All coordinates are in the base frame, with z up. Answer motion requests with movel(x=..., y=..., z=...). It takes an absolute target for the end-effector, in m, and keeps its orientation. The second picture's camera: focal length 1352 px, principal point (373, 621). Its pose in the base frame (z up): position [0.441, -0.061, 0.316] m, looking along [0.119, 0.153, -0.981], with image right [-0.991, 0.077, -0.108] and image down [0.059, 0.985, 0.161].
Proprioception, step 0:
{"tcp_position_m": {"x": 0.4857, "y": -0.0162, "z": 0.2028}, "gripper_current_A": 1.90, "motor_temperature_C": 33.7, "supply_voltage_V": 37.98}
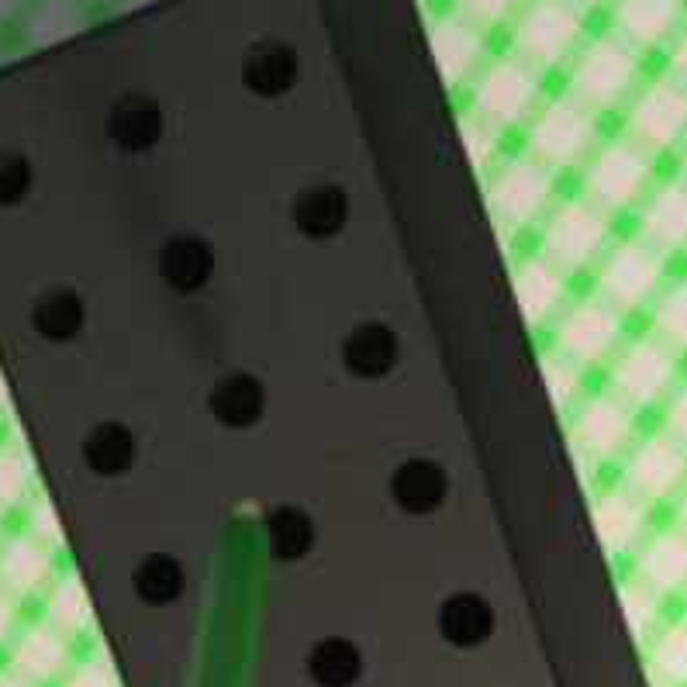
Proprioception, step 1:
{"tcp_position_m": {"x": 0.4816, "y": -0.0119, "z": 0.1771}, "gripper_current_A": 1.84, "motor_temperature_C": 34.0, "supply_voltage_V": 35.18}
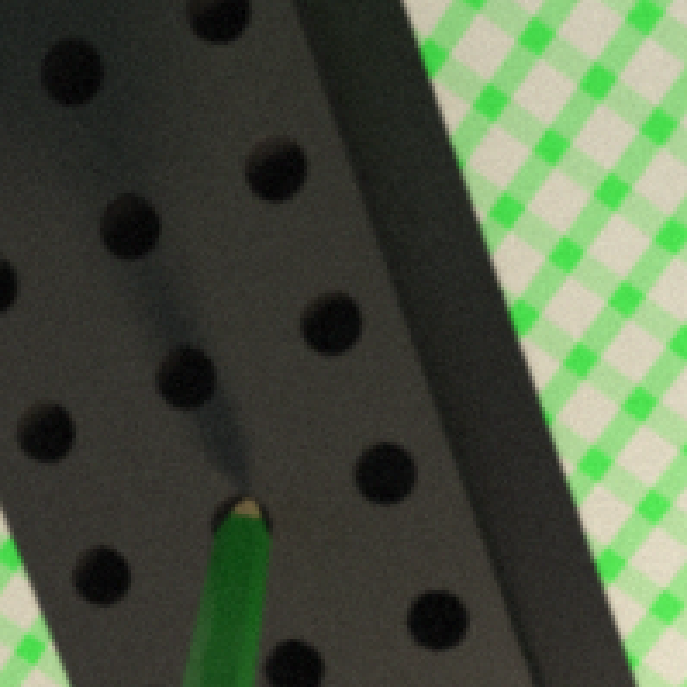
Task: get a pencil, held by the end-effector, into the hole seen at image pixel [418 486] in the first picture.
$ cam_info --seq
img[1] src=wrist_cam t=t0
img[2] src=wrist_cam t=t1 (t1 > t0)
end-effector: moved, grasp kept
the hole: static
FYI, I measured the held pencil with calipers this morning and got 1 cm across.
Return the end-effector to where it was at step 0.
movel(x=0.4857, y=-0.0162, z=0.2028)
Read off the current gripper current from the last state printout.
1.84 A
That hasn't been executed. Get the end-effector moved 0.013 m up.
movel(x=0.4816, y=-0.0119, z=0.1901)
